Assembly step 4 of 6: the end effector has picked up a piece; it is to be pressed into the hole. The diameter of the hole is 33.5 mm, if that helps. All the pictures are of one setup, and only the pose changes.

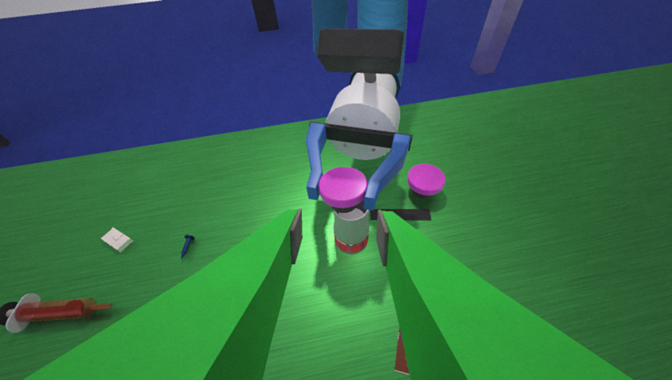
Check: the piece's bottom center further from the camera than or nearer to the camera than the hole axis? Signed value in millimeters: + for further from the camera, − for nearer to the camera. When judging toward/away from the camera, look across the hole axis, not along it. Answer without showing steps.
3.1

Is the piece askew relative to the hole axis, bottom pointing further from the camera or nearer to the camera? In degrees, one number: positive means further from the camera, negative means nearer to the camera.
-4

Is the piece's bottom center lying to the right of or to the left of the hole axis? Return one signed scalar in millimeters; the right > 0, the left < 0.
-6.9
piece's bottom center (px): (344, 202)
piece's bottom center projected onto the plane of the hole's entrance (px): (344, 203)
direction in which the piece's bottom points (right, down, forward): [0.06, 0.68, 0.73]

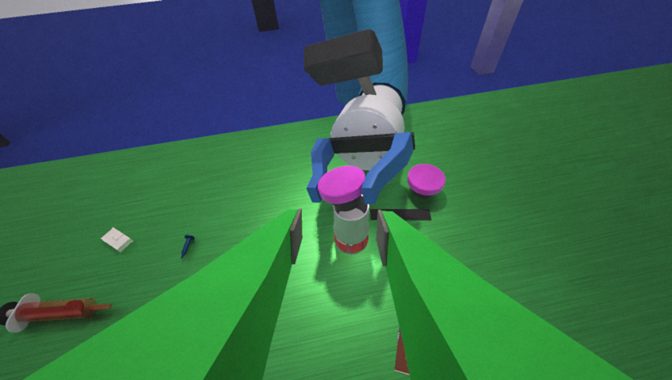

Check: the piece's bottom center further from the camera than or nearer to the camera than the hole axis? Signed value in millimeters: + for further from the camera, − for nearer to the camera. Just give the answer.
1.5

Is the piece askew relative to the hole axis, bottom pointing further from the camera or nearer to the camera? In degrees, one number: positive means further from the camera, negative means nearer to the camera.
-12

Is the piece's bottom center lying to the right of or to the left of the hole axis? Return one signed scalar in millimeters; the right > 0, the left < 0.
-3.3
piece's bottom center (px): (347, 201)
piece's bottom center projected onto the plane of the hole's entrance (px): (347, 204)
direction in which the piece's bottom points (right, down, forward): [0.25, 0.76, 0.60]

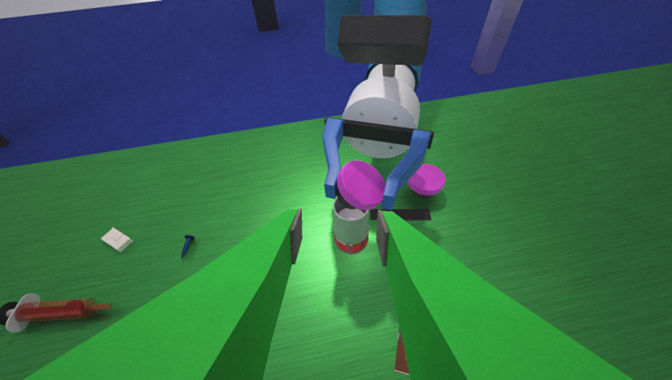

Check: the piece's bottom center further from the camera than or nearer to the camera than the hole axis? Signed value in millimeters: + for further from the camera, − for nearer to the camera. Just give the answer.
-1.9

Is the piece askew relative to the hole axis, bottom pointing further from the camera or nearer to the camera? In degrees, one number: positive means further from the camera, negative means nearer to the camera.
7

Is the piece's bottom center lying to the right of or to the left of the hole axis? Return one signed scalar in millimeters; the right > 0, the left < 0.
-1.4
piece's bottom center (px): (349, 196)
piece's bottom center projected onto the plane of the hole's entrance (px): (349, 206)
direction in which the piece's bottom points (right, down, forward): [-0.46, 0.47, 0.76]

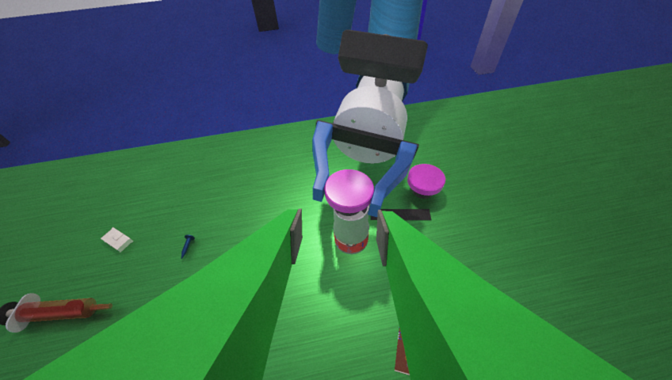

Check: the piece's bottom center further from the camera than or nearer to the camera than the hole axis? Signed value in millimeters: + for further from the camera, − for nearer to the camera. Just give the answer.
0.7

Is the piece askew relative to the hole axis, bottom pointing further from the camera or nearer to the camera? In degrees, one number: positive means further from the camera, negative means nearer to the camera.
1

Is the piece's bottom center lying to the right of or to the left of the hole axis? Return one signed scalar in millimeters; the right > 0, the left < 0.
-2.7
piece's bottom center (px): (348, 204)
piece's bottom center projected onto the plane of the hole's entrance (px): (348, 204)
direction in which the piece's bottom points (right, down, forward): [0.00, 0.63, 0.78]

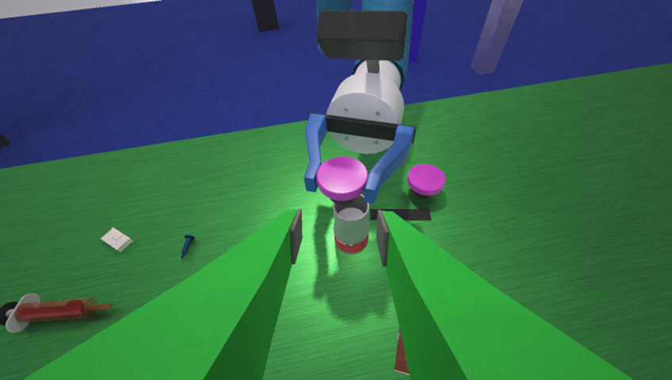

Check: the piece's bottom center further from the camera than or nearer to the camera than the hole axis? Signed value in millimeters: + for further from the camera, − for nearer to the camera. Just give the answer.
2.5

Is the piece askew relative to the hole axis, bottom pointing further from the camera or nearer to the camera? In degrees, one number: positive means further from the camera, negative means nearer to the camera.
0

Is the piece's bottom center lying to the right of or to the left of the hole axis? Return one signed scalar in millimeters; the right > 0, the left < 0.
-7.6
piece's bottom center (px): (342, 193)
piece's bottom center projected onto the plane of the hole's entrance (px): (343, 203)
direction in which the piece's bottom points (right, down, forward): [0.04, 0.63, 0.77]

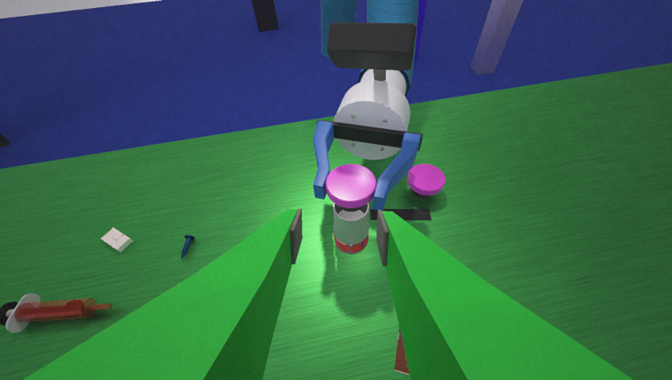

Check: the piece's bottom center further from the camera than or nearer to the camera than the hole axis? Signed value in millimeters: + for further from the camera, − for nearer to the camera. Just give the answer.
0.0

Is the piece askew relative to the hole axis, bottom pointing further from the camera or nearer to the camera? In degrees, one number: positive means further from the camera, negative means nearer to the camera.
0

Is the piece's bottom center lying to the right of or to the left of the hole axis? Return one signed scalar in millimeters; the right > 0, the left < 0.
0.0
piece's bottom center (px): (350, 200)
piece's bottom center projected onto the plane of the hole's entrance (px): (351, 205)
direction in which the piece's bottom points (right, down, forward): [0.04, 0.63, 0.77]

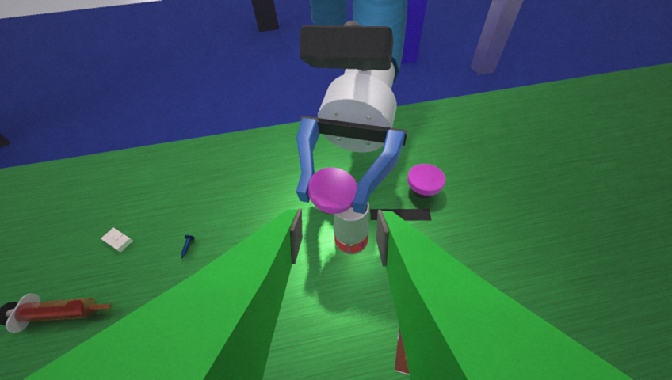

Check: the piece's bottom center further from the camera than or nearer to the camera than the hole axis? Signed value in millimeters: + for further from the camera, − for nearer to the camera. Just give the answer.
3.4

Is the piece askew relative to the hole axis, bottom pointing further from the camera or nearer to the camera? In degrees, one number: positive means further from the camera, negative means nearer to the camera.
7

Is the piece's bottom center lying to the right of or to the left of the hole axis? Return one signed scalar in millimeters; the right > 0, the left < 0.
-21.2
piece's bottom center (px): (329, 201)
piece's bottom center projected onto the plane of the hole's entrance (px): (329, 203)
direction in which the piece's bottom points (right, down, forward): [-0.16, 0.53, 0.83]

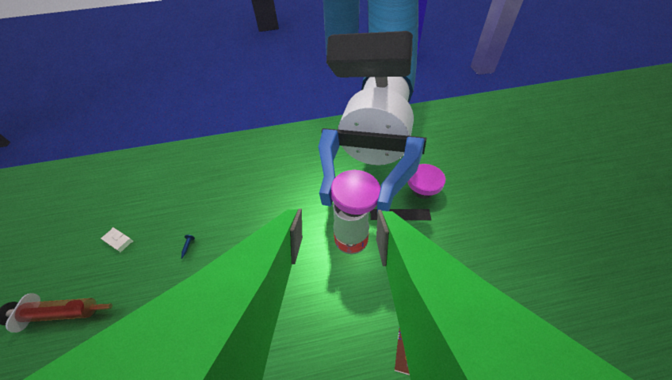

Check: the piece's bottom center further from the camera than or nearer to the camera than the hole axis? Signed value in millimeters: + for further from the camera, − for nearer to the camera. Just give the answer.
-1.1

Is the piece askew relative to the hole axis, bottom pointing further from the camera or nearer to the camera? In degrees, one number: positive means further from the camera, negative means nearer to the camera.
1

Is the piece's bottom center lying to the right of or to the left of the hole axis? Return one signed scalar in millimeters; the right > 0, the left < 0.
2.5
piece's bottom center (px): (353, 205)
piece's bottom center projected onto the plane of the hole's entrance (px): (353, 206)
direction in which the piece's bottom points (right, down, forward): [-0.04, 0.61, 0.79]
